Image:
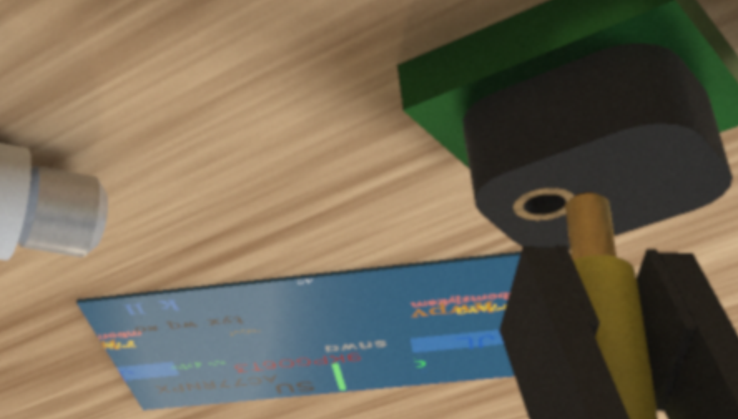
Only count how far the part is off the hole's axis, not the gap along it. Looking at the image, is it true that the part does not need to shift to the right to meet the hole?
Yes
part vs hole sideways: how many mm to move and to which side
5 mm, left
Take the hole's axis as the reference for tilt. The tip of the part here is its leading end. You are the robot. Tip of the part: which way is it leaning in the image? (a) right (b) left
a
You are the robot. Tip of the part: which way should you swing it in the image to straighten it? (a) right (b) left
b
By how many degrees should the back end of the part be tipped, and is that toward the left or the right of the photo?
4°, toward the right.
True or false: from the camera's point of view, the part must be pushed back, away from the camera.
True
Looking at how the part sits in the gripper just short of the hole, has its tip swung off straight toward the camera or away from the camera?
Its tip has swung 3° away from the camera.
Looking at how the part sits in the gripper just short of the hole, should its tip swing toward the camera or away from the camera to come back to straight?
Its tip should swing 3° toward the camera.
